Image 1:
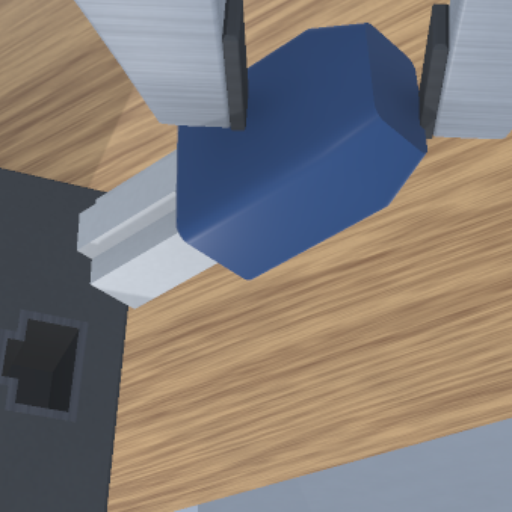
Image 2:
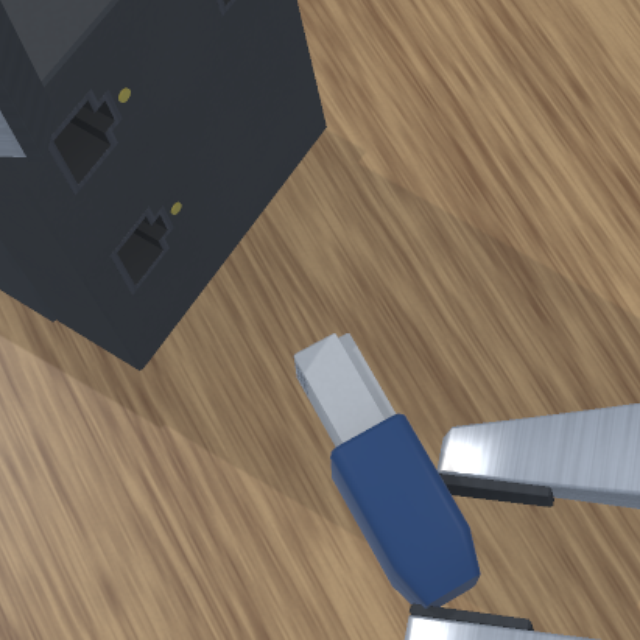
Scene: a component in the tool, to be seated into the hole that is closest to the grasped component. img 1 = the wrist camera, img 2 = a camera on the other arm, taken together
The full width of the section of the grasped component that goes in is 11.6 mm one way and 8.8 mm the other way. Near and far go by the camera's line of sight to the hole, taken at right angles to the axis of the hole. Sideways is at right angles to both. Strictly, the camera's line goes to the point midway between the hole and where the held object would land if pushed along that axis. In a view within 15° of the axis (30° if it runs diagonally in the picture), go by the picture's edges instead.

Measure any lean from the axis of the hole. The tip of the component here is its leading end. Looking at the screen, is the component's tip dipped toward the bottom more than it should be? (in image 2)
No
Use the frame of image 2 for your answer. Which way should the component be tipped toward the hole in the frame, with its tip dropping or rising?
dropping
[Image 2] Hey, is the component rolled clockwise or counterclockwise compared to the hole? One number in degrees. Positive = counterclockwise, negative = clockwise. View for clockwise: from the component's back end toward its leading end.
-1
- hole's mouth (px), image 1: (47, 364)
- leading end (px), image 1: (113, 254)
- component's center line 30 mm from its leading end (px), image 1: (322, 130)
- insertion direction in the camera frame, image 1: [-0.38, 0.51, 0.77]
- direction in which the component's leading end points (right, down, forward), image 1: [-0.76, 0.45, 0.47]
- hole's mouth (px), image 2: (140, 251)
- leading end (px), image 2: (314, 354)
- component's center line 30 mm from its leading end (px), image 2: (418, 536)
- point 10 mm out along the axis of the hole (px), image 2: (195, 283)
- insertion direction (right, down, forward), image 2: [-0.86, -0.47, 0.23]
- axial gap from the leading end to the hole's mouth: 3.1 cm
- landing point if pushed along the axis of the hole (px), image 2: (140, 251)
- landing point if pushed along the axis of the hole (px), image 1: (48, 364)
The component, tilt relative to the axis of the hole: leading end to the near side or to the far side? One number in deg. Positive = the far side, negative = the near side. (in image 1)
-18
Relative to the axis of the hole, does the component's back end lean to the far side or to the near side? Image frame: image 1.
far side
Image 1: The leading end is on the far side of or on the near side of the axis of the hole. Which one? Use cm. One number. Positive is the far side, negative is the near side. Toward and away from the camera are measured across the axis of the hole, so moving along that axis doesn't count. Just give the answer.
0.0
